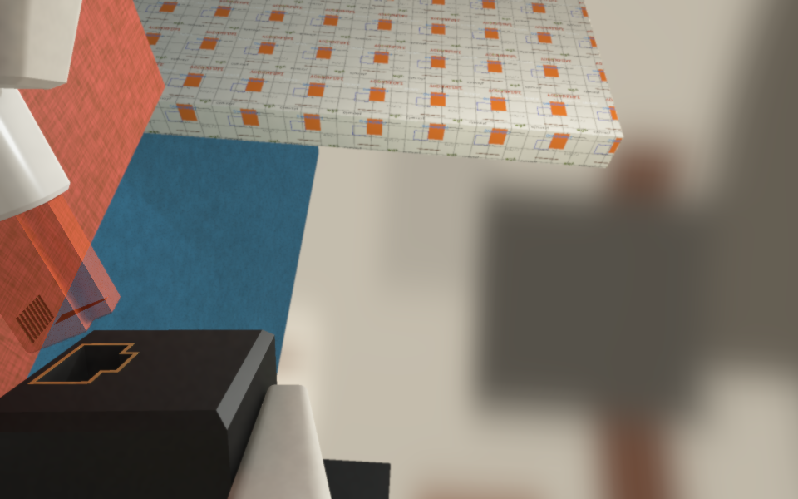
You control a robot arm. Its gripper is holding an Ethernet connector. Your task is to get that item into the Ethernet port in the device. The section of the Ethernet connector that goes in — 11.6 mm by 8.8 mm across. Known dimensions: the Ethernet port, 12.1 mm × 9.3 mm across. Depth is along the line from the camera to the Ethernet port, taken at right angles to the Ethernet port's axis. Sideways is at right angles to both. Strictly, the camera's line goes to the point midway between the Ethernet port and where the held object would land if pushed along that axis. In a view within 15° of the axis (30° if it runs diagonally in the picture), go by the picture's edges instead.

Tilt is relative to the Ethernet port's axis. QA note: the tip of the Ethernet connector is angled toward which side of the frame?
Right
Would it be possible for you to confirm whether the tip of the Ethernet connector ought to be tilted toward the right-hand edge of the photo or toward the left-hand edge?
It ought to be tilted toward the left-hand edge.
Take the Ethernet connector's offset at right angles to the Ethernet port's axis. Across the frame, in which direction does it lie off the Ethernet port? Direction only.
left
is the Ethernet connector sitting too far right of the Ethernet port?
no
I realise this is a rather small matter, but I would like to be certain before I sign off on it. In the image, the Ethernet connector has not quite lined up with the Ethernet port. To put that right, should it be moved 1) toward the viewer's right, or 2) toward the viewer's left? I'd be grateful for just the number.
1
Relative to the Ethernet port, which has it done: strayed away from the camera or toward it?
toward
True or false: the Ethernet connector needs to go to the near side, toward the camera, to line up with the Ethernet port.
False
